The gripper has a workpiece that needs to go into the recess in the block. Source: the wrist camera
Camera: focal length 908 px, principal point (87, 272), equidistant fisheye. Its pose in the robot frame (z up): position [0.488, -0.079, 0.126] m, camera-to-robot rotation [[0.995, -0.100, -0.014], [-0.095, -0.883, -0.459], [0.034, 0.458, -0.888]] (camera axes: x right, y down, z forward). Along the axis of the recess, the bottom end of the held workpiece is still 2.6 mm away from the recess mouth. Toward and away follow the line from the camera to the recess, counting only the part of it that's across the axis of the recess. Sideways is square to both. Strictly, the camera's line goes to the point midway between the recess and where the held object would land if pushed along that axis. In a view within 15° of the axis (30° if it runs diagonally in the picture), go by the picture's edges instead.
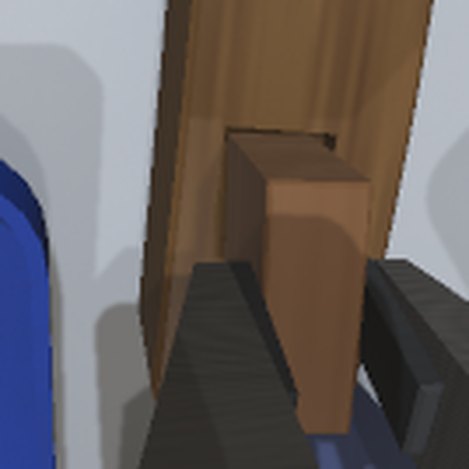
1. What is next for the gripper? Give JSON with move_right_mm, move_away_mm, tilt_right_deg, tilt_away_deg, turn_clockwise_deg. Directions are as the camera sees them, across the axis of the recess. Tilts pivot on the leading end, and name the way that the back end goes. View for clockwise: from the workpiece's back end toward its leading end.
{"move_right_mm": -0.1, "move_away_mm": 2.2, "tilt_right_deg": -2, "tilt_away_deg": 11, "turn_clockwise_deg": 4}

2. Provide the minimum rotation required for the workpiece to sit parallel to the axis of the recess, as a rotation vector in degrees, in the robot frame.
[10, 3, 0]

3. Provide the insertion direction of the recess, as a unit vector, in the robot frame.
[0.00, 0.00, -1.00]
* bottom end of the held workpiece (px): (264, 235)
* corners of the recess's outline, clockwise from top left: (225, 126), (337, 134), (299, 341), (197, 338)
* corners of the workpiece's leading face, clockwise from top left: (228, 132), (308, 134), (296, 330), (220, 330)
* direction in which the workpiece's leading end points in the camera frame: [0.03, -0.30, 0.95]
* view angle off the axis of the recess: 28 degrees
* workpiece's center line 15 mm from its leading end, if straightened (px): (292, 292)
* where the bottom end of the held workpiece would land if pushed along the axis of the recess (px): (260, 226)
